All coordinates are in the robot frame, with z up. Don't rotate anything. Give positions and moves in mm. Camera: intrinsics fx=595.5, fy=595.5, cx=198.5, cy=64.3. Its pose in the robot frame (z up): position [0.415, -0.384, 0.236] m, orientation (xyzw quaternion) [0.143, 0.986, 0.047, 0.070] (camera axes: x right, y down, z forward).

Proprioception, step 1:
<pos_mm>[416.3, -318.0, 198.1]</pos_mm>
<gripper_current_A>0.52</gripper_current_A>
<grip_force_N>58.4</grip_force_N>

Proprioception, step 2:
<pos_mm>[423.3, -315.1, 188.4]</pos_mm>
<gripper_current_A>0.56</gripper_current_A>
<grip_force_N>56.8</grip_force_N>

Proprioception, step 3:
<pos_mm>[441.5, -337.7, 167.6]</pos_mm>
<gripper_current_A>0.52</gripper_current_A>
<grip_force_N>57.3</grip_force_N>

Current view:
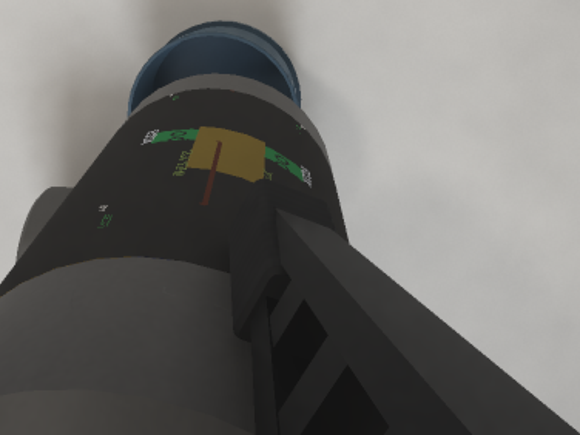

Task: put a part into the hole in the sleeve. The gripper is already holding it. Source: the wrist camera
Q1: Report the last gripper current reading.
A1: 0.52 A
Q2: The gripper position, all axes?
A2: [441.5, -337.7, 167.6]
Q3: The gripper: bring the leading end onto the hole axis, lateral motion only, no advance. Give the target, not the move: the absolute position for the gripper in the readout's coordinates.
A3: [447.6, -343.4, 167.6]
